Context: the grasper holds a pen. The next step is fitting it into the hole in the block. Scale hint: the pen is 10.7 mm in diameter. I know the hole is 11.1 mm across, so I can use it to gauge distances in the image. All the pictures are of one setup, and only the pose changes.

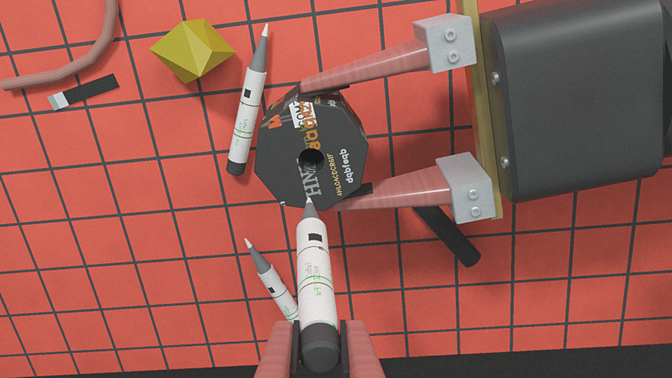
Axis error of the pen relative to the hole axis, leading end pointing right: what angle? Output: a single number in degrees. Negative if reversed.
-3
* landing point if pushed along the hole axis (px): [309, 186]
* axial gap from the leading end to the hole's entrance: 13.6 mm

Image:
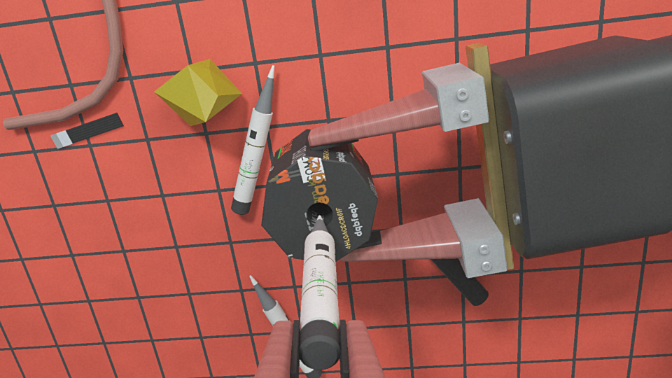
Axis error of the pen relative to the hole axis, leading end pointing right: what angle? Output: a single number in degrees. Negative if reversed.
0
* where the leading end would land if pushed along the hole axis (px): [319, 214]
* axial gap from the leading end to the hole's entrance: 1.7 mm

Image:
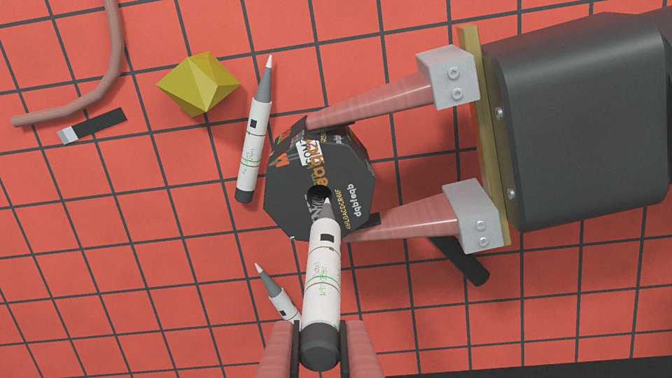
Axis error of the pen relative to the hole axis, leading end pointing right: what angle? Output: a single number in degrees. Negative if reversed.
2
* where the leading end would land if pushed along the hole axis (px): [326, 189]
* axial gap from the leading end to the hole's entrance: 10.5 mm

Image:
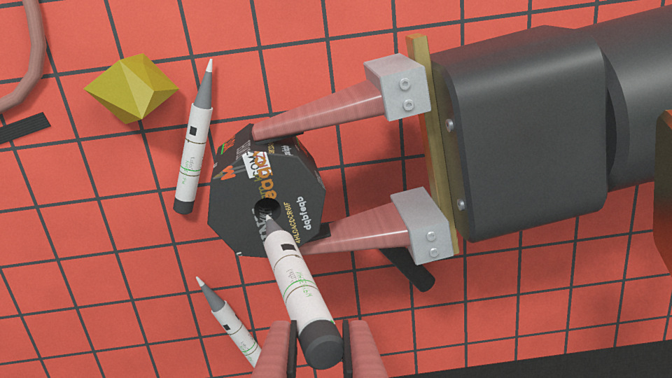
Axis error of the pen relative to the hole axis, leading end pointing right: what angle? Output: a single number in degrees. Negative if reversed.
-8
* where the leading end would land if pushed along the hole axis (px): [267, 214]
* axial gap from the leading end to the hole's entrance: 2.1 mm

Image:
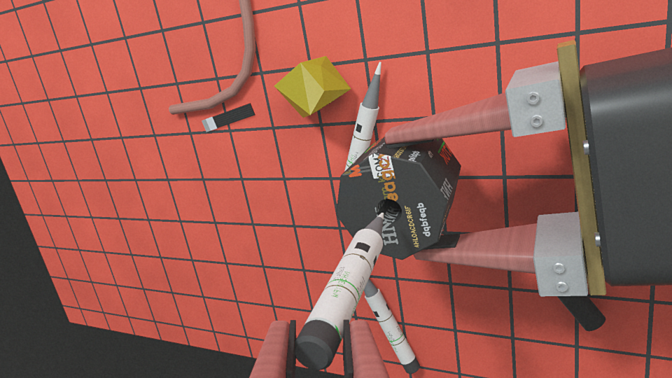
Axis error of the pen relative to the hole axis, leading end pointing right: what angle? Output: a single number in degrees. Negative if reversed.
-3
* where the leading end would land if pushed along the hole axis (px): [389, 202]
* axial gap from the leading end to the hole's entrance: 11.5 mm

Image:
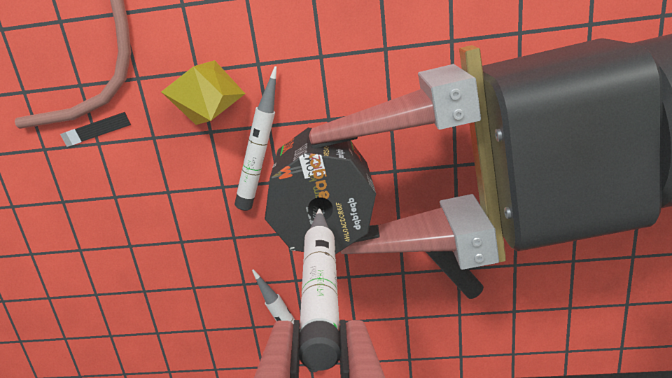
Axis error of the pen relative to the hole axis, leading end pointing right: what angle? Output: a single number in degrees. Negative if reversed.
0
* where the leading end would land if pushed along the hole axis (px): [319, 199]
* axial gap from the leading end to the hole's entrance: 12.0 mm

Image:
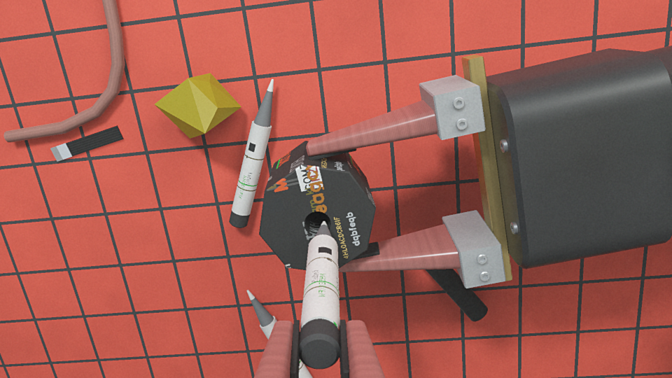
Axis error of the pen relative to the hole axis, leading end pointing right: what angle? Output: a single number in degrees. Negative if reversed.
1
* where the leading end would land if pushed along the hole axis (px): [324, 222]
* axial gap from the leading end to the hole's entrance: 0.4 mm

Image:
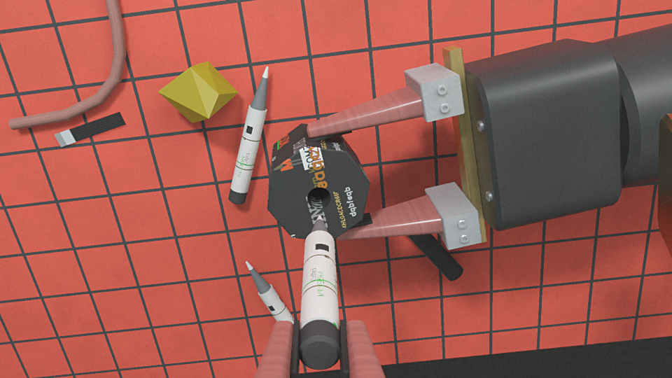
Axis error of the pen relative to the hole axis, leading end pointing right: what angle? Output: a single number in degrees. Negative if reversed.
4
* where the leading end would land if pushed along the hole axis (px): [315, 191]
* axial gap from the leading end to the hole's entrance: 29.5 mm
